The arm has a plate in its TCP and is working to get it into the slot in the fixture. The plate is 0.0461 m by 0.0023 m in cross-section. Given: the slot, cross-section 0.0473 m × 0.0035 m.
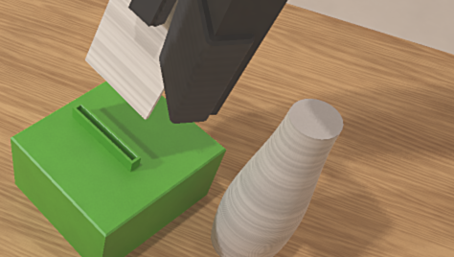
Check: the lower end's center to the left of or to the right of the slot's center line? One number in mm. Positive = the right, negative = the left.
2
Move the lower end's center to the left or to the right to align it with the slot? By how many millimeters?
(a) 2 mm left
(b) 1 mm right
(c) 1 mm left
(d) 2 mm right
a
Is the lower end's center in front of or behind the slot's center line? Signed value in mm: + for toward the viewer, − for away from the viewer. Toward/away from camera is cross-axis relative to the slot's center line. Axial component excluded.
-2
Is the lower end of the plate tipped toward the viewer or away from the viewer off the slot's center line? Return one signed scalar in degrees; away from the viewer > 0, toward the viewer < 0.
-7
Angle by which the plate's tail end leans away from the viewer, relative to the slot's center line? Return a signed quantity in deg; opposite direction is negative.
7
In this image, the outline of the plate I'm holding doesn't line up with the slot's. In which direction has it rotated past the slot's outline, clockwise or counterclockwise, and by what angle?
Counterclockwise, 2°.
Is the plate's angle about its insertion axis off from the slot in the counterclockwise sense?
Yes.
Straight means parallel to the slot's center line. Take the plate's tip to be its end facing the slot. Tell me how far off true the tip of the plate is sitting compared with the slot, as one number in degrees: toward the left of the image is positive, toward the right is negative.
15°
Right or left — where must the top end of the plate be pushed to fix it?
It must be pushed to the left.
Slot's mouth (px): (105, 131)
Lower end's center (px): (115, 88)
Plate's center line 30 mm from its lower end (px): (139, 41)
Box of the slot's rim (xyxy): [76, 105, 137, 160]
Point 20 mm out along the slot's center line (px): (108, 107)
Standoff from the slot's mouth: 31 mm
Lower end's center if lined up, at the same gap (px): (110, 91)
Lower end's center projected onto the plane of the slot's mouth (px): (110, 129)
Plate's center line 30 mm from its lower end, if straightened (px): (122, 42)
